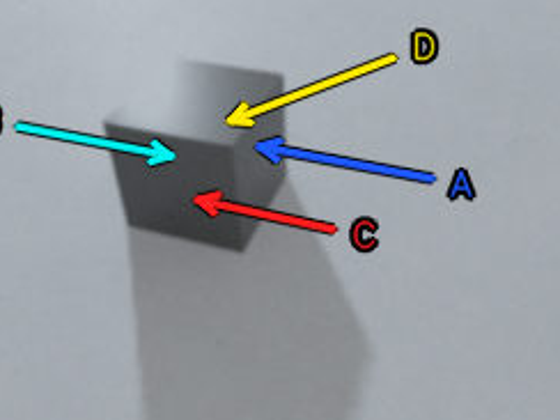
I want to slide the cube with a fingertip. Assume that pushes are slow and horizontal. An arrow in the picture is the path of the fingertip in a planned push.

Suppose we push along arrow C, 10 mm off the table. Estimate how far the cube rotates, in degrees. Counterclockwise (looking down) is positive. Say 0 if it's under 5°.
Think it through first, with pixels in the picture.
The push goes from (332, 229) to (198, 200).
In the picture, it goes mostly left.
The center of mass is at (204, 150). Projected to the push's height, it's at (207, 173).
The push's line passes below the center of mass.
Pushing left, below the center of mass, turns it clockwise.
Answer: -32
